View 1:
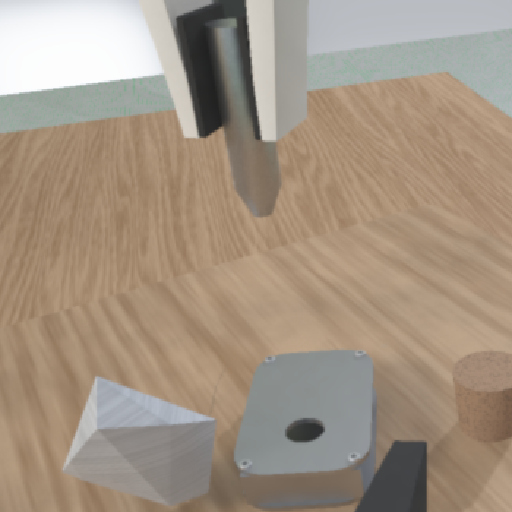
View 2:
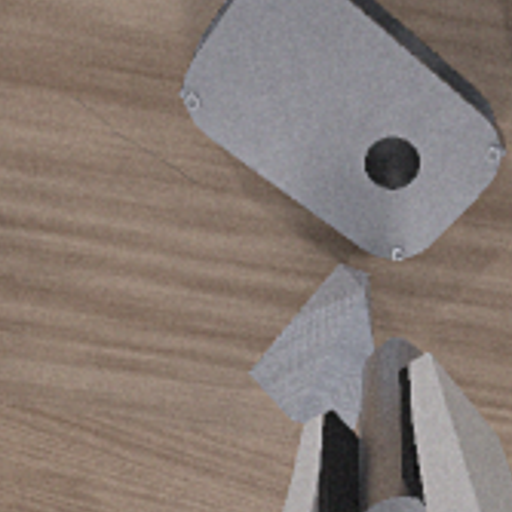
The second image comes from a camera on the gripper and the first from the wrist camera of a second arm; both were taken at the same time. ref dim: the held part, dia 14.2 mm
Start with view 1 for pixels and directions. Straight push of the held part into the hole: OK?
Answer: Yes. It's lined up and straight, so push it straight in.
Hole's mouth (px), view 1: x=305, y=430
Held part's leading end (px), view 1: x=262, y=213
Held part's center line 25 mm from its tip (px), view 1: x=248, y=127
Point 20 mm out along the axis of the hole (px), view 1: x=296, y=385
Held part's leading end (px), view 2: x=397, y=350
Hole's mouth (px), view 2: x=392, y=163
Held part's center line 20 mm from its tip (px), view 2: x=399, y=410
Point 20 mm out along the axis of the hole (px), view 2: x=393, y=199
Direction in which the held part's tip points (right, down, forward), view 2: [0.00, -0.65, 0.76]
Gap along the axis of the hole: 84 mm
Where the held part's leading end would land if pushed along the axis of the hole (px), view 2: x=392, y=163
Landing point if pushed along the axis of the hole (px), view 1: x=304, y=430
